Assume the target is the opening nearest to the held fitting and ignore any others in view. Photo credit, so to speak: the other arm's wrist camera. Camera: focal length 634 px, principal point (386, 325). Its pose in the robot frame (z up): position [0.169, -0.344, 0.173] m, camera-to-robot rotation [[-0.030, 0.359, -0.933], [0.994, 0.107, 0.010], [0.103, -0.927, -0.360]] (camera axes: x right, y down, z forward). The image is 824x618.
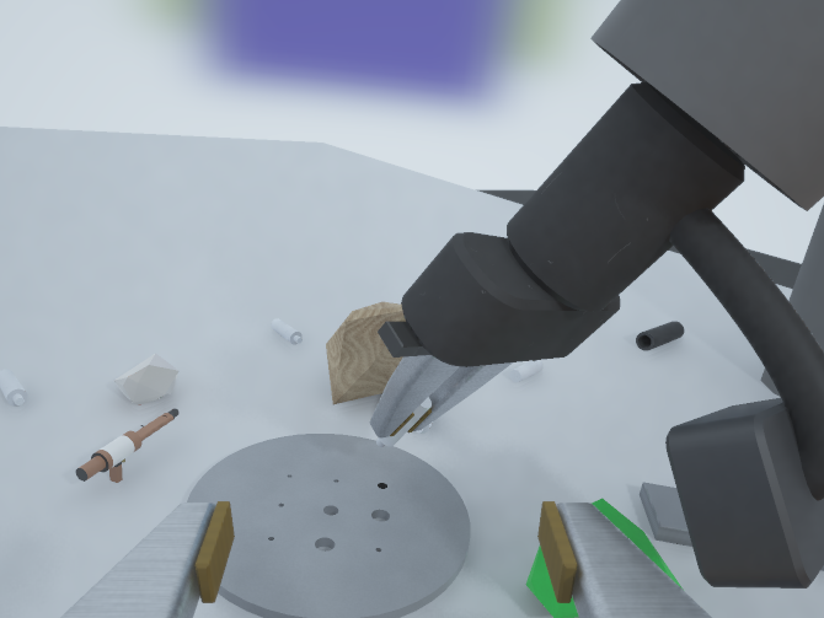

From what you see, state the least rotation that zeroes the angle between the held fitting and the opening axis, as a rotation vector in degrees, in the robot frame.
[28, -15, 0]
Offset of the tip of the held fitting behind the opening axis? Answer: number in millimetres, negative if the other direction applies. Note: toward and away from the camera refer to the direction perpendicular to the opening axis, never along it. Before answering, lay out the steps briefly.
Lower end at (380, 443), opening at (382, 485)
Gap along the axis ≈ 21.1 mm
Pushed straight in, it lands at (375, 484)
Its miss has a component of 0.9 px away from the viewer
Scale that way ≈ 1.33 px/mm
Offset = 0.9 / 1.33 = 0.7 mm
Answer: 0.7
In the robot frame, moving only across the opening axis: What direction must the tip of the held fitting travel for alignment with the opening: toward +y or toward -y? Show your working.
Move to the right ≈ 3.1 mm, along [0.03, 1.00, 0.00]
Move away from the viewer ≈ -0.7 mm, along [-1.00, 0.03, 0.00]
y: 3.1 × 1.0 + -0.7 × 0.03 = 3.1 mm
Answer: +y
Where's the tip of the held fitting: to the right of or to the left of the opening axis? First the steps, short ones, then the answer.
Lower end at (380, 443), opening at (382, 485)
Gap along the axis ≈ 21.1 mm
Pushed straight in, it lands at (375, 484)
Its miss has a component of 7.0 px to the left
Scale that way ≈ 2.24 px/mm
Offset = 7.0 / 2.24 = 3.1 mm
Answer: Left
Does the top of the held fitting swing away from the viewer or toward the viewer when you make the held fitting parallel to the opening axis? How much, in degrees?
Hard to tell from this view: somewhere between 13° toward and 23° away. I'd look again from closer, or from another side.
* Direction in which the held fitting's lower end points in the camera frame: [-0.55, 0.65, 0.53]
